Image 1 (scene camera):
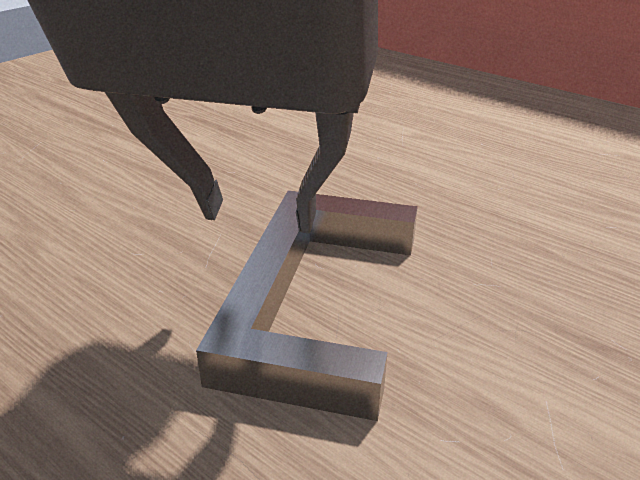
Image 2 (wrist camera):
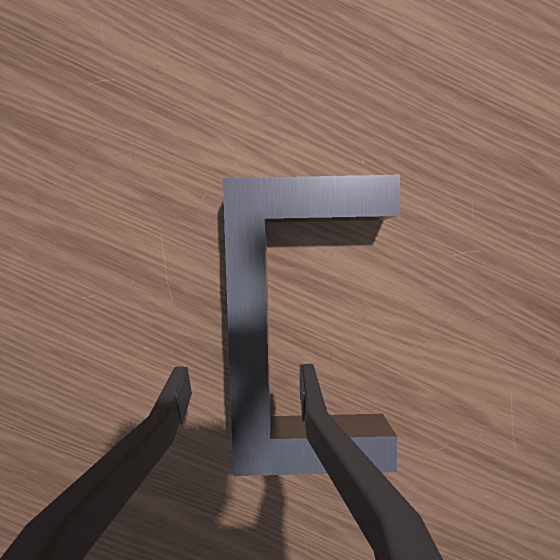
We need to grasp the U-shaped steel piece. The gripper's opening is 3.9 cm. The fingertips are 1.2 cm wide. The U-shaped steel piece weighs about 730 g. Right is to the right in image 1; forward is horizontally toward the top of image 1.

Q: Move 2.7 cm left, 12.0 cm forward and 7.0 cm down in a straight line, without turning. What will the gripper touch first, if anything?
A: The U-shaped steel piece
